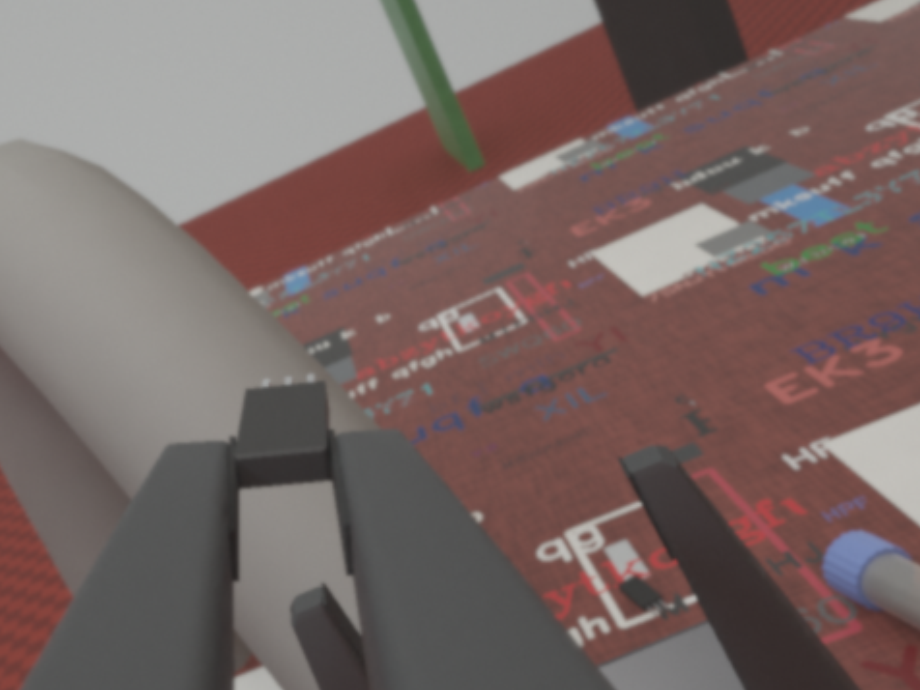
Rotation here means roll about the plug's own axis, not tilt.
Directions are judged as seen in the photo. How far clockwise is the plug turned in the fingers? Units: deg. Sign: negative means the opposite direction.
-4
